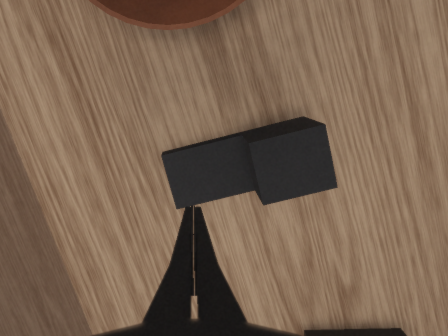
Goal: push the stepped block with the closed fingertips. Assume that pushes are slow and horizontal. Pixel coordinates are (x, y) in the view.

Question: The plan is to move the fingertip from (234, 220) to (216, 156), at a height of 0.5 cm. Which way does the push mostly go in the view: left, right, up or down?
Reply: up

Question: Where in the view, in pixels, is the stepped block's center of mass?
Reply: (262, 161)

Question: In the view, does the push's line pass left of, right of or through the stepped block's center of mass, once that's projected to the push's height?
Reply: Left of it

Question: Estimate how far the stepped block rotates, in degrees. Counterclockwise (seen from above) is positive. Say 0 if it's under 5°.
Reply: -33
